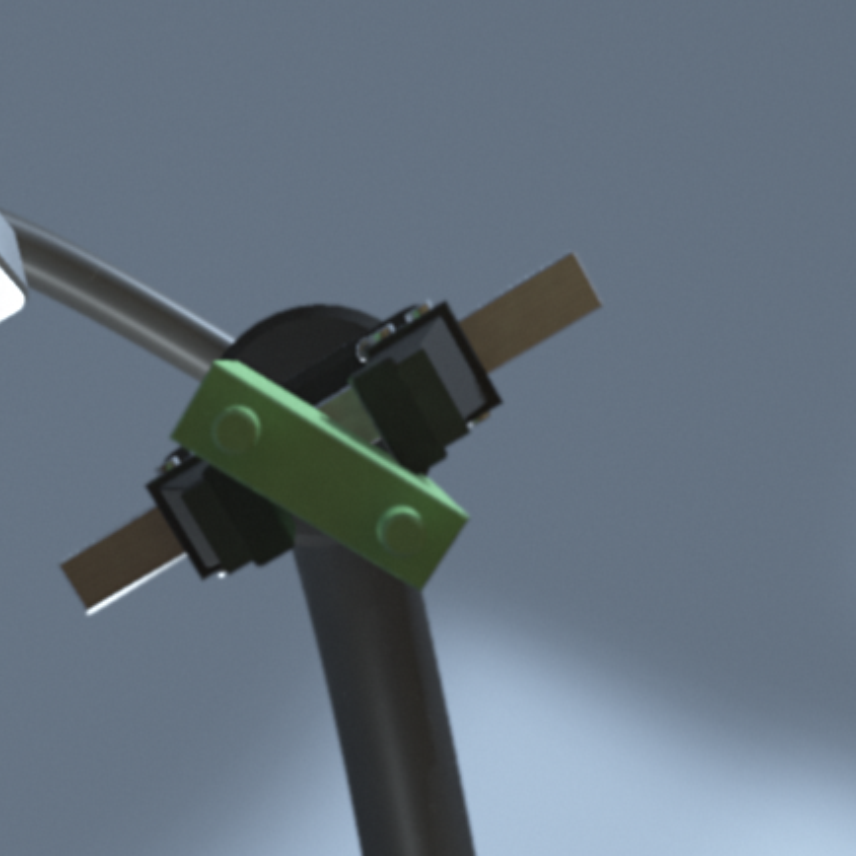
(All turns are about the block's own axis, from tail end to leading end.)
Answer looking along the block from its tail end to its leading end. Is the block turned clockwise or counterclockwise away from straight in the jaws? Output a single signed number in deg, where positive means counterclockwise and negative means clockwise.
-28

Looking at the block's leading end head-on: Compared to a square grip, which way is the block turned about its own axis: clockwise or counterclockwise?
counterclockwise
